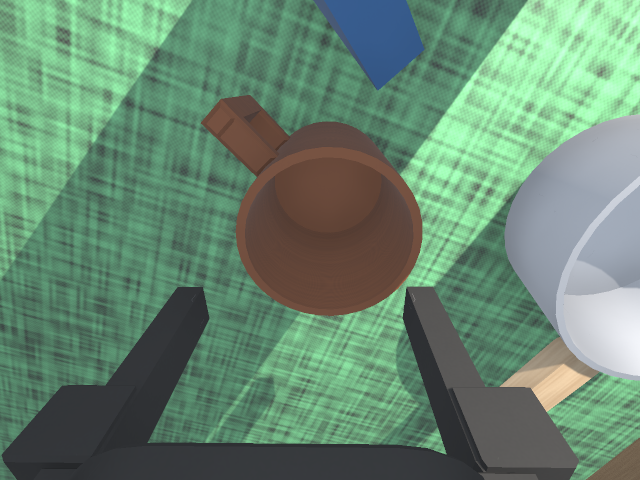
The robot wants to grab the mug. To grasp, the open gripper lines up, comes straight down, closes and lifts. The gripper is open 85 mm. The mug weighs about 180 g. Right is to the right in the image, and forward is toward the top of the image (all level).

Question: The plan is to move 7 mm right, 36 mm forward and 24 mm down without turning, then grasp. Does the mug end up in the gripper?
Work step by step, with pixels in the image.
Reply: Open fingertips: (227, 204) and (416, 202)
Their height above the table: 57 mm
Way in: clear.
The fingers overlap it by 26 mm from their tips.
Width at the pads: 70 mm
Once gripped, the pads press on it head-on.
Weight: about 180 g
Center of mass: (319, 193), 5 mm horizontally from the middle of where it's gripped
The pads can hold that.
Answer: Yes

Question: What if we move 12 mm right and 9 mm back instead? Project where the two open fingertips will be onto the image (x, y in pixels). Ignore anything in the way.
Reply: (238, 318) and (429, 318)

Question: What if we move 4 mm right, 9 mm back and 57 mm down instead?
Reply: (247, 256) and (388, 255)

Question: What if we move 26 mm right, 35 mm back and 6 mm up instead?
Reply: (270, 371) and (454, 371)

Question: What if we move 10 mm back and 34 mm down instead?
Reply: (231, 278) and (387, 277)

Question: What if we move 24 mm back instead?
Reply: (214, 343) and (397, 343)

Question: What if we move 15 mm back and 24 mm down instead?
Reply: (227, 296) and (390, 295)

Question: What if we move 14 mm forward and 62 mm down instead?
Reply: (239, 218) and (383, 217)

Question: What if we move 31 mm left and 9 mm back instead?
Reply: (142, 316) and (331, 315)
